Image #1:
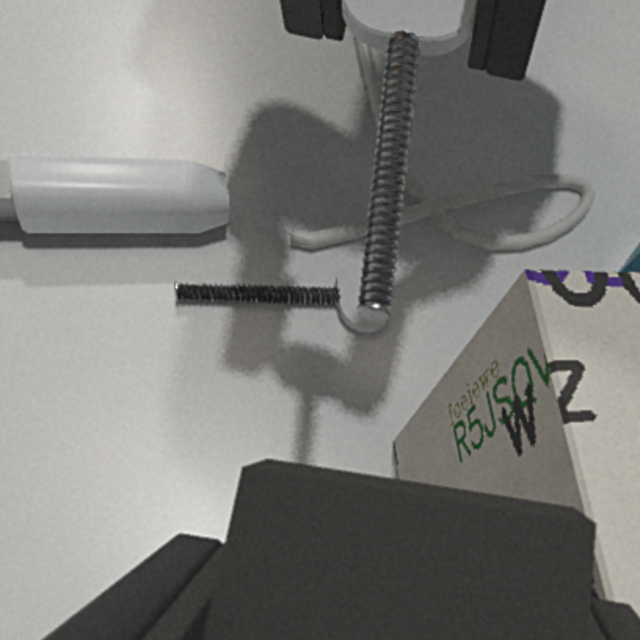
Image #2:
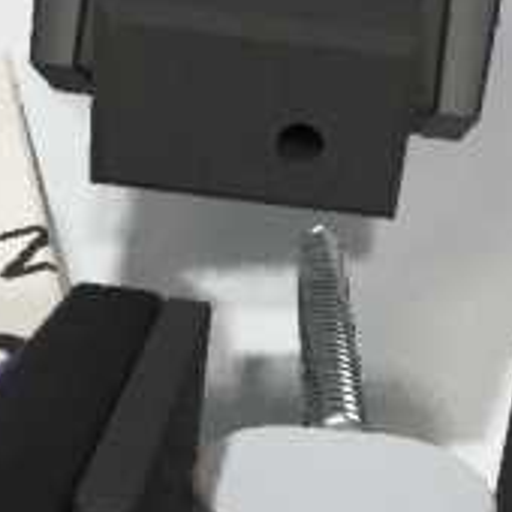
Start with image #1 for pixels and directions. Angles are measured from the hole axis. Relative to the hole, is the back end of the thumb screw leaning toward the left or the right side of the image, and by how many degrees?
Toward the left side, 3.5 degrees
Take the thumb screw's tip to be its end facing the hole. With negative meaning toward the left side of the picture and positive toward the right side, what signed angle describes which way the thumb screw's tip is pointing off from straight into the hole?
+3.5°
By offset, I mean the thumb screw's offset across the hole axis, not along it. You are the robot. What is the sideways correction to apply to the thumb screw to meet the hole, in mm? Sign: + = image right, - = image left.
+2.7 mm
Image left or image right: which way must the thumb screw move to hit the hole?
Image right
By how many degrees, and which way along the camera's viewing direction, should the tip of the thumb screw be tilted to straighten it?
9.2° toward the camera
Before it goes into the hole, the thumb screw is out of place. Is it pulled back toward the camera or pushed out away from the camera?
Pulled back
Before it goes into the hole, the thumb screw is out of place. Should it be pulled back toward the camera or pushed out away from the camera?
Pushed out
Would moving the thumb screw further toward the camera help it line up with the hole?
No
